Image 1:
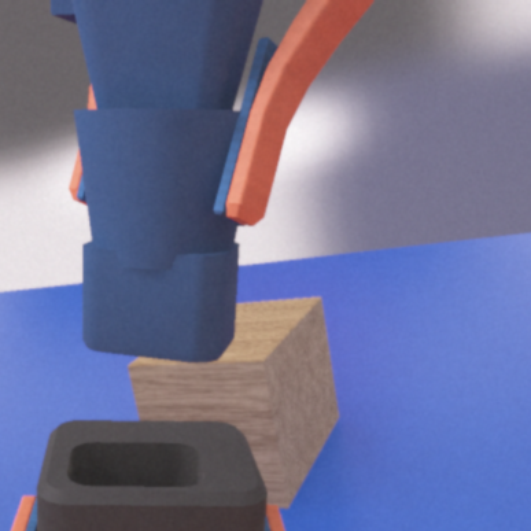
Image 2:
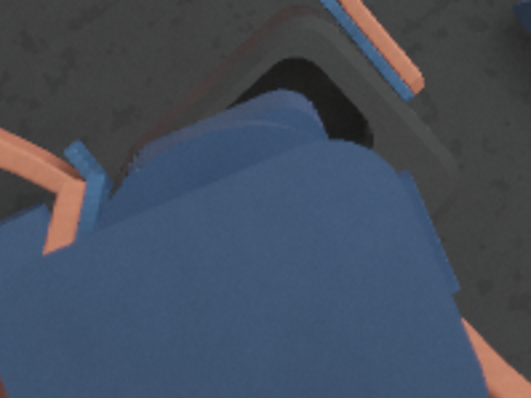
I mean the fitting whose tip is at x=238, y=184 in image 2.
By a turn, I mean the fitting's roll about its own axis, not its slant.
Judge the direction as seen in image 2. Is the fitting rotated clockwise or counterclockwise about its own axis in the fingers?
Counterclockwise
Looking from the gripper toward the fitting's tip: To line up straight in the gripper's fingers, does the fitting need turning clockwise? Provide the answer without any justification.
Yes
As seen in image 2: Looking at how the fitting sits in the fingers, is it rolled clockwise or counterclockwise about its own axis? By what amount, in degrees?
24° counterclockwise
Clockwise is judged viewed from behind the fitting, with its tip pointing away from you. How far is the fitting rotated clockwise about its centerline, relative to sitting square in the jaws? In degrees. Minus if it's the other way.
-24
